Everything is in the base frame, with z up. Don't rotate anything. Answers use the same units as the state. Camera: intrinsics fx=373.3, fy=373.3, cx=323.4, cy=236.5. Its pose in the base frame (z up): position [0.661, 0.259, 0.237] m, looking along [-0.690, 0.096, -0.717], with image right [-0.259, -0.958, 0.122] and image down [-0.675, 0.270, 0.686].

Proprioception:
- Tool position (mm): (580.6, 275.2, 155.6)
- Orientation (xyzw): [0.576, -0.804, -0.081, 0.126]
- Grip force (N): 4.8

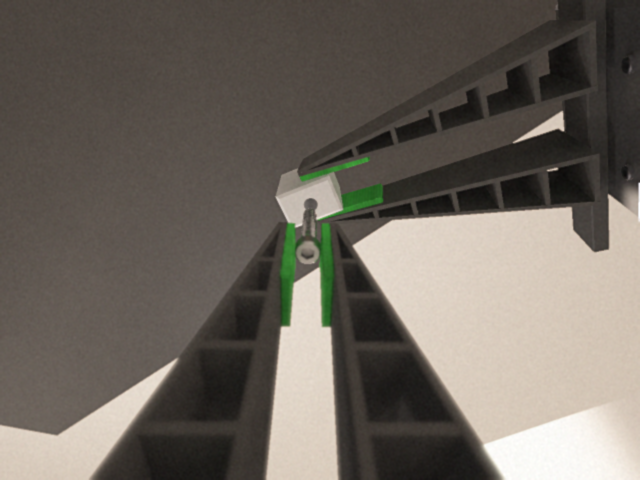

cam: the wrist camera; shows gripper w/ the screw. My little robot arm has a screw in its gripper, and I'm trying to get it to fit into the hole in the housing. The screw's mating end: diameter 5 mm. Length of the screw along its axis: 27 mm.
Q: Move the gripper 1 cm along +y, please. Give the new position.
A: (580.6, 285.2, 155.6)
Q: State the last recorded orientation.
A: [0.576, -0.804, -0.081, 0.126]
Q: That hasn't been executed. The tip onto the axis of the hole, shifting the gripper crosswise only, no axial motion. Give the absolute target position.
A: (576.9, 276.4, 156.7)
